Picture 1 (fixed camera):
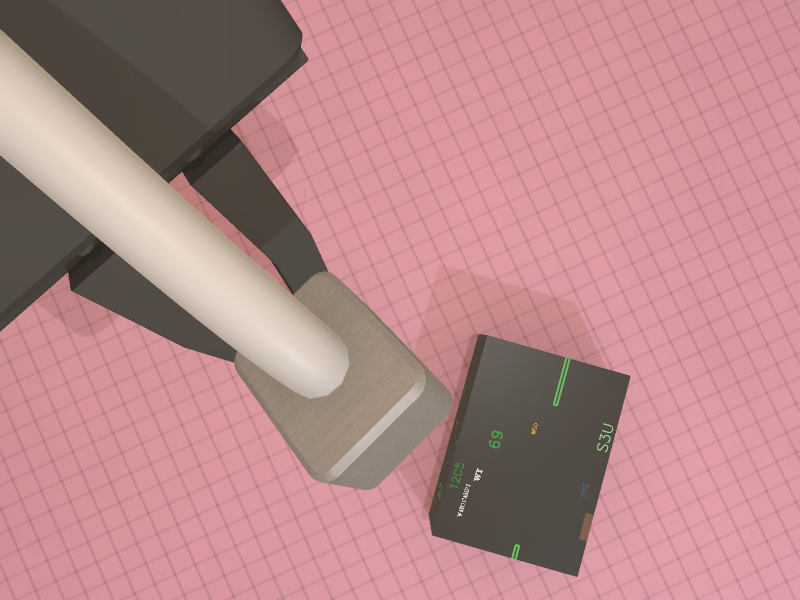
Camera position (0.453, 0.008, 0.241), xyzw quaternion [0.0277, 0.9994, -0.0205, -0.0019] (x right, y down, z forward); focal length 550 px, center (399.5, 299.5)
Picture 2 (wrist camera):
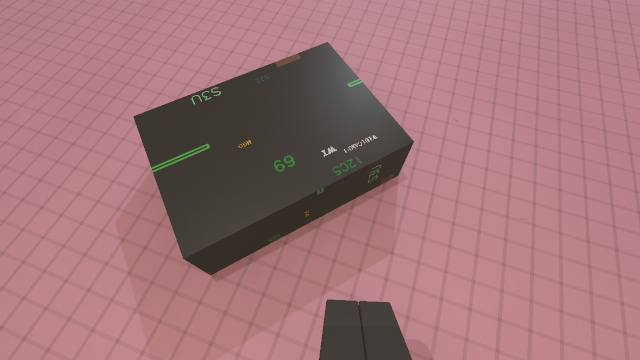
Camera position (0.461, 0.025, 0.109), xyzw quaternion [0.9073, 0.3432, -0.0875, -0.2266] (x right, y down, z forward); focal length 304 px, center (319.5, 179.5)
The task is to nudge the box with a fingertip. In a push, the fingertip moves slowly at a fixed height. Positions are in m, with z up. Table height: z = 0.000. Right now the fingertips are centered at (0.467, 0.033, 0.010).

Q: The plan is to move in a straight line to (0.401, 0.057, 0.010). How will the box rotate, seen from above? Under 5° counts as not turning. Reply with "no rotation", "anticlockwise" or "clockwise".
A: clockwise

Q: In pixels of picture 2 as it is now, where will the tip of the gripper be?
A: (257, 156)
